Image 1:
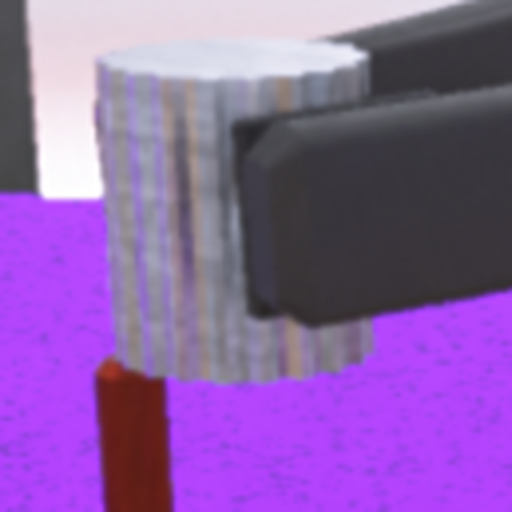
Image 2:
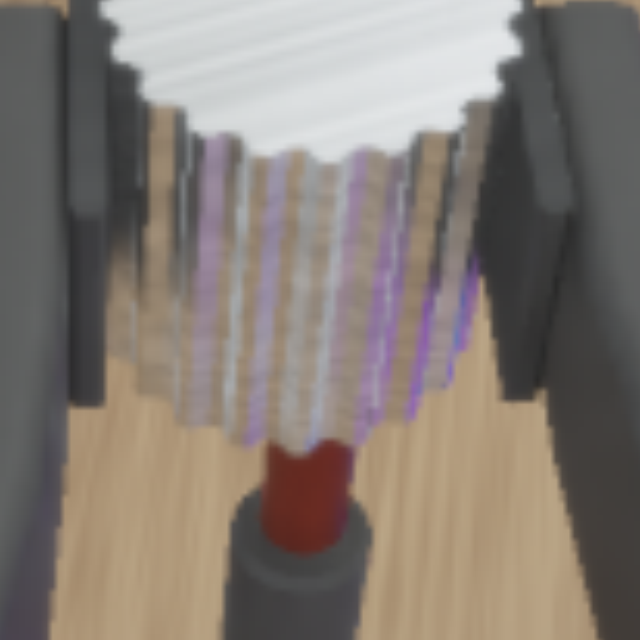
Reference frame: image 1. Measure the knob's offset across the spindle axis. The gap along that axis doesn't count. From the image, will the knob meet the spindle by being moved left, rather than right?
Yes

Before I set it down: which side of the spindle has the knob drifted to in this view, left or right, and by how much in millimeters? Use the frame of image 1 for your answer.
Right, 8.0 millimeters

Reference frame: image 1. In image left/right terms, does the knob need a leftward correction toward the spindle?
Yes
